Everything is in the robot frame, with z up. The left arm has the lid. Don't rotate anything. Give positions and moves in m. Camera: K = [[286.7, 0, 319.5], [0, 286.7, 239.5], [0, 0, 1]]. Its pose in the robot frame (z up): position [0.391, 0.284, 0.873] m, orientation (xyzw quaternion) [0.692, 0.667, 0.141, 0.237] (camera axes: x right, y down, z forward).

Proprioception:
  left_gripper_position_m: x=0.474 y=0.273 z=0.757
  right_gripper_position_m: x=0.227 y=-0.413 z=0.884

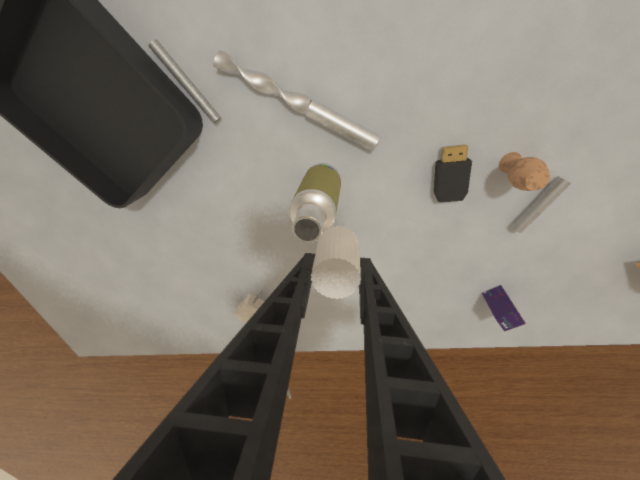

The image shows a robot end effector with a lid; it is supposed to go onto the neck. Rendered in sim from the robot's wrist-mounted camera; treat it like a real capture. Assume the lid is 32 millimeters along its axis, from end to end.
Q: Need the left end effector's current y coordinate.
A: 0.273
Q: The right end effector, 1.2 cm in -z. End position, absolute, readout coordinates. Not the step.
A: x=0.227 y=-0.413 z=0.872
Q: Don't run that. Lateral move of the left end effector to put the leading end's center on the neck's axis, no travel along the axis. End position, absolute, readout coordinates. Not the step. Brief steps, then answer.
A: Now at x=0.474 y=0.273 z=0.757
Move by x=-0.004 y=-0.018 z=0.000
x: 0.474 - 0.004 = 0.470
y: 0.273 - 0.018 = 0.255
z: 0.757 + 0.000 = 0.757
So: x=0.470 y=0.255 z=0.757
